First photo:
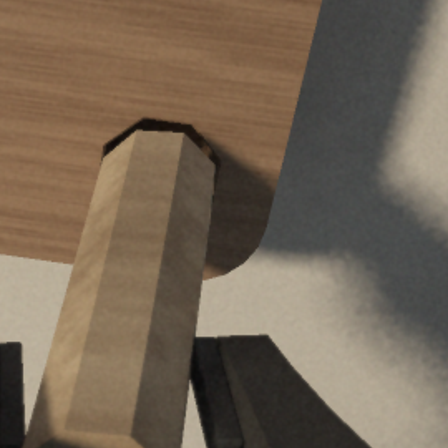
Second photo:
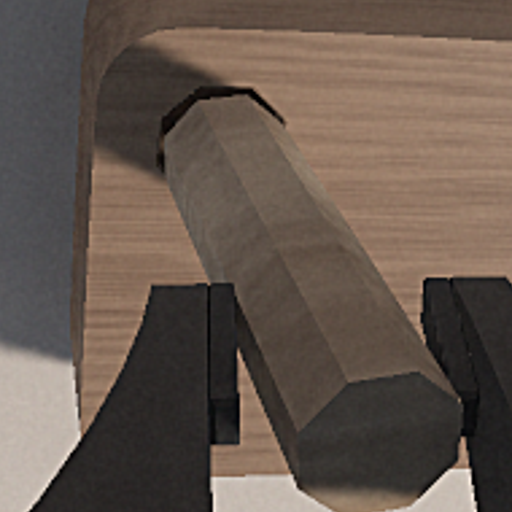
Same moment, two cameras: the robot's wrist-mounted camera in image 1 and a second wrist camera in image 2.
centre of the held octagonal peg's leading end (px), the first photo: (157, 181)
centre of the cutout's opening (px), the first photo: (158, 175)
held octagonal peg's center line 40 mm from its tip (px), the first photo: (117, 382)
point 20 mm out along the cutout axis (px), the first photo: (154, 251)
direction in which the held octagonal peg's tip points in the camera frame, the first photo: [0.20, -0.61, 0.77]
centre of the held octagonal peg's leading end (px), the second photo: (224, 152)
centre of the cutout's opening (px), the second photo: (221, 143)
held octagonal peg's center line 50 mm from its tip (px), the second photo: (359, 406)
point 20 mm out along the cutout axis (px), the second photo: (250, 237)
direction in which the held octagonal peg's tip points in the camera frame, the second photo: [-0.21, -0.52, 0.83]
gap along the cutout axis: 2.1 mm
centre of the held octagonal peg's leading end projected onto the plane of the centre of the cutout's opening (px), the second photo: (221, 143)
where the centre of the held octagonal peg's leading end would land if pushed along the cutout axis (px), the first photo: (158, 174)
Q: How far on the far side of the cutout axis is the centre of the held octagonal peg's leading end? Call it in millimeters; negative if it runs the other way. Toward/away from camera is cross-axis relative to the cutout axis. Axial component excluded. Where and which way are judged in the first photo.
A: -0.1
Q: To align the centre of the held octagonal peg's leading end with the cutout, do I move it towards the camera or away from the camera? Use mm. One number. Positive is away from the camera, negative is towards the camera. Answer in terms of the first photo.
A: 0.1
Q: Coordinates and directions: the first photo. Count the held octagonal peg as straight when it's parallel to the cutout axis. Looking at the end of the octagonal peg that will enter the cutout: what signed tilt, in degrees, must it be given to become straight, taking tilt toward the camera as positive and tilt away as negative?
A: -4°
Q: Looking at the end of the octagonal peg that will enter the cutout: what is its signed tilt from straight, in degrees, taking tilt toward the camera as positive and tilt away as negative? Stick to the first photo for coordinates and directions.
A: 4°
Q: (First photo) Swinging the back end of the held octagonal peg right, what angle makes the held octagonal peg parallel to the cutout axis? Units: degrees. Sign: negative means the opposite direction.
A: 4
